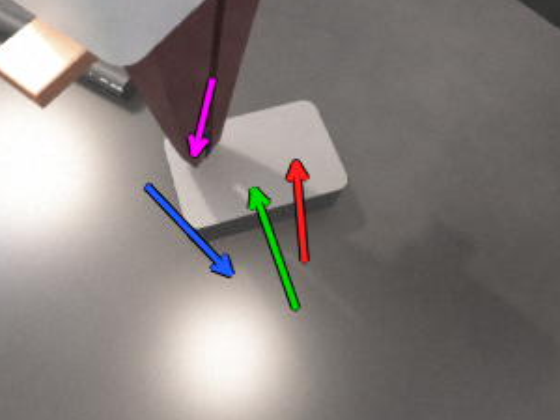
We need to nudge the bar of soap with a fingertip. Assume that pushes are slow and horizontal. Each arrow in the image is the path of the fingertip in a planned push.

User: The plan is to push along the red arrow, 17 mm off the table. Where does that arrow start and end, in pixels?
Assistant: From (304, 260) to (296, 163)

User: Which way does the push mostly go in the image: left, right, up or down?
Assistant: up

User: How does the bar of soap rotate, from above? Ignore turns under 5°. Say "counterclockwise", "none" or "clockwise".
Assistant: counterclockwise
